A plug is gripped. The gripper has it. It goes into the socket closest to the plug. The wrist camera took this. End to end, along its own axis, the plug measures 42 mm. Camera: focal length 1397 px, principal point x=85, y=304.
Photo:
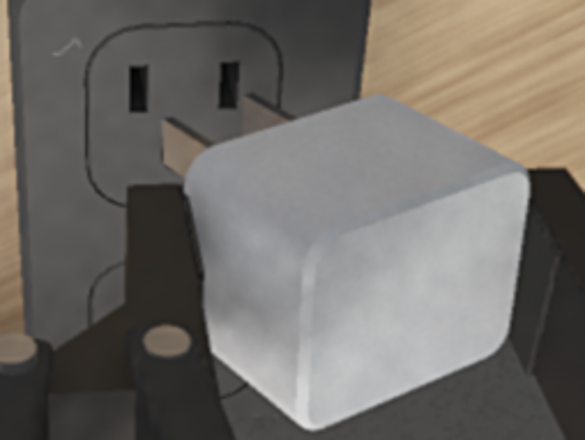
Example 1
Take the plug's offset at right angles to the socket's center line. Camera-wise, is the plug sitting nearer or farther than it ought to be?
nearer
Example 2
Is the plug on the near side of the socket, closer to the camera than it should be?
Yes
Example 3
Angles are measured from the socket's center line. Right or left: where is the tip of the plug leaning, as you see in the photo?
left
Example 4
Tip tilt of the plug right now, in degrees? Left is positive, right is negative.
+28.0°
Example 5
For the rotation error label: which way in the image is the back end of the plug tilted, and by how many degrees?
Right, 28.0°
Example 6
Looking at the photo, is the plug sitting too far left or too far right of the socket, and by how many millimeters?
Too far right, 1.9 mm
